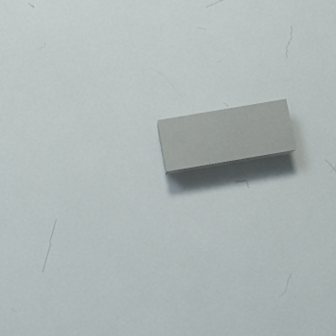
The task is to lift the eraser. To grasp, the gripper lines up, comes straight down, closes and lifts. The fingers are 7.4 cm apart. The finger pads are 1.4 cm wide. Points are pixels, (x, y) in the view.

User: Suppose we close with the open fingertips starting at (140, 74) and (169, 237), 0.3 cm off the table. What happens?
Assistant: It's held firmly, and lifts cleanly.
